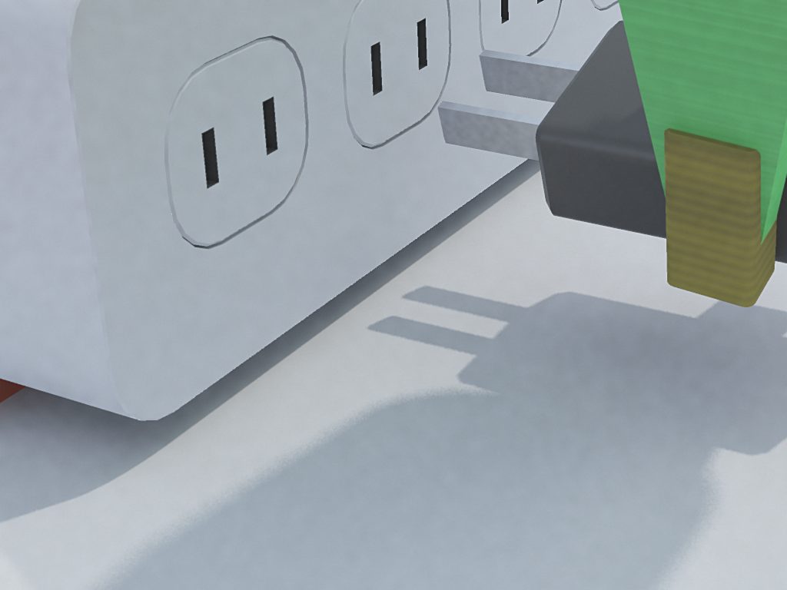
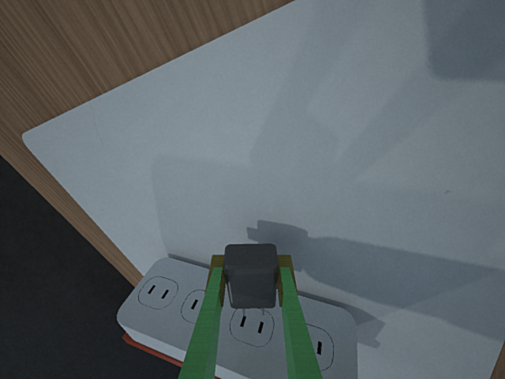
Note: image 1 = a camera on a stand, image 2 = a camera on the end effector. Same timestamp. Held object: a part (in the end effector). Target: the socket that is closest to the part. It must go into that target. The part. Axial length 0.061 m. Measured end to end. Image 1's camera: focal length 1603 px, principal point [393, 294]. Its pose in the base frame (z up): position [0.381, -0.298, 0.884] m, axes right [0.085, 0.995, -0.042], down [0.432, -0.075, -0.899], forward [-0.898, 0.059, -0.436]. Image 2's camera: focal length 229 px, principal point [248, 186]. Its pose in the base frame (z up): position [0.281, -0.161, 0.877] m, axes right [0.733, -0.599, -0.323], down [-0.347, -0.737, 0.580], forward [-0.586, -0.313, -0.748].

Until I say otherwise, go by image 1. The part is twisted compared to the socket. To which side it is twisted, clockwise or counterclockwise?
Counterclockwise
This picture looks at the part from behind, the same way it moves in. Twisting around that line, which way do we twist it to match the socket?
Clockwise.
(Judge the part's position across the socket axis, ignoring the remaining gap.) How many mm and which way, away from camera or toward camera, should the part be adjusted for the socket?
1 mm toward the camera.
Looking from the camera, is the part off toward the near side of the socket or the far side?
Far side
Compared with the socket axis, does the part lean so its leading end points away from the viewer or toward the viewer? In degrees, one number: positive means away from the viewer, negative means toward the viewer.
0
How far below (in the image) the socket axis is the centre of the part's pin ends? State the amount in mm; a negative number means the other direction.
4
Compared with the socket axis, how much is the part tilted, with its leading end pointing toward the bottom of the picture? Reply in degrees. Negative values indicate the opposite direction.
-1
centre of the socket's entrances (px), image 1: [399, 56]
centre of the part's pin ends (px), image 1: [462, 95]
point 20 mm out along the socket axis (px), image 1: [523, 74]
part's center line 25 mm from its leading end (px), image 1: [624, 123]
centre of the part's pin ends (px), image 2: [253, 311]
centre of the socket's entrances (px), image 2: [251, 324]
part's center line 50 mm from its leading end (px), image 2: [251, 266]
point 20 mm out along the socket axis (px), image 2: [250, 310]
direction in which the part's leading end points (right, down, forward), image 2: [0.04, 0.81, 0.59]
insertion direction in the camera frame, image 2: [0.05, 0.80, 0.60]
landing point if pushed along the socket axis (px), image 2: [254, 318]
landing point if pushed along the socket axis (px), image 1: [399, 85]
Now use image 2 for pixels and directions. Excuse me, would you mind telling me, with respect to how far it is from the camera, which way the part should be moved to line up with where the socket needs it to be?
Nearer the camera
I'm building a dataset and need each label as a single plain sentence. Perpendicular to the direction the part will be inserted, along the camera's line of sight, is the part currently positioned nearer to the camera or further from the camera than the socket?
It is positioned further from the camera.
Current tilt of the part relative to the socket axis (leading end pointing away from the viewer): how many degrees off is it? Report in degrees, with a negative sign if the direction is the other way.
-1
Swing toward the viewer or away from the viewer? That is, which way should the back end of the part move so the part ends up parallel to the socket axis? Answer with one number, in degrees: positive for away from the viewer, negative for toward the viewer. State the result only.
-1
